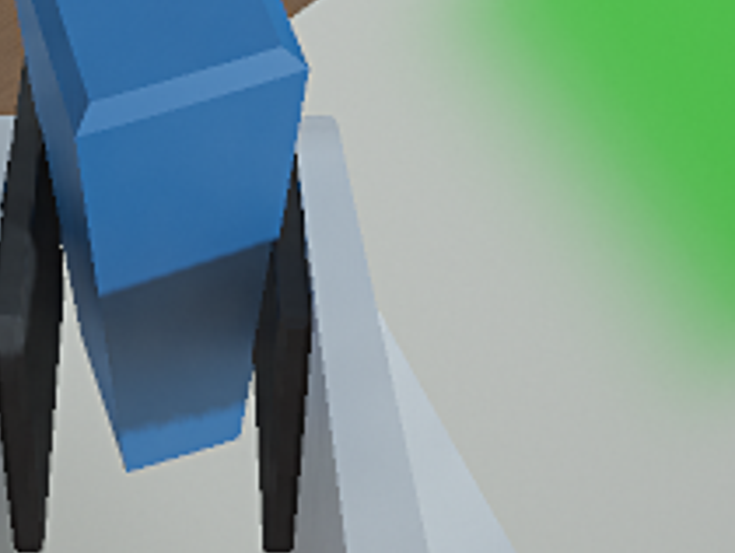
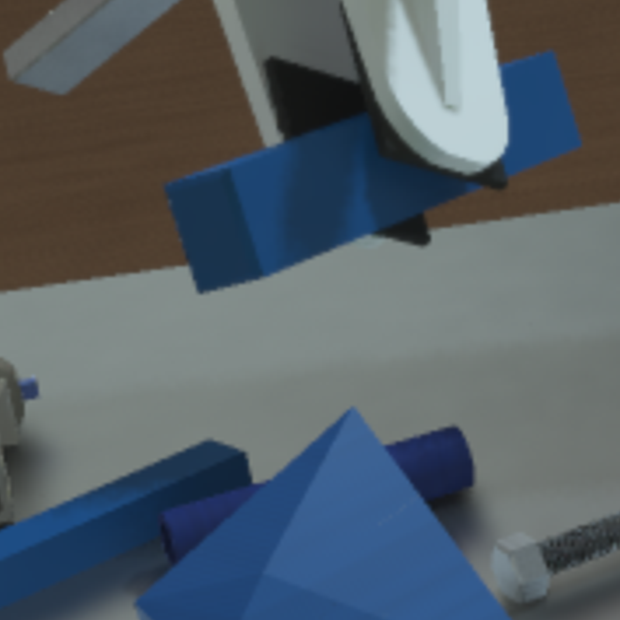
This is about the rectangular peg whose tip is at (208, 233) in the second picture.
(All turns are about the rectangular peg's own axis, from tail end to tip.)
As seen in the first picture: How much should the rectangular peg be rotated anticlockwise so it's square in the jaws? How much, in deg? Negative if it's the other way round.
-18

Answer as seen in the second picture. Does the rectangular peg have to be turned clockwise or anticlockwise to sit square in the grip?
Anticlockwise

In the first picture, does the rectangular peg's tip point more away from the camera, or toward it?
Away

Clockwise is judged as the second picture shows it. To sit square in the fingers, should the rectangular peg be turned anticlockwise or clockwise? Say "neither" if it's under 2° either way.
Anticlockwise

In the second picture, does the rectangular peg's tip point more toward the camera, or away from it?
Toward
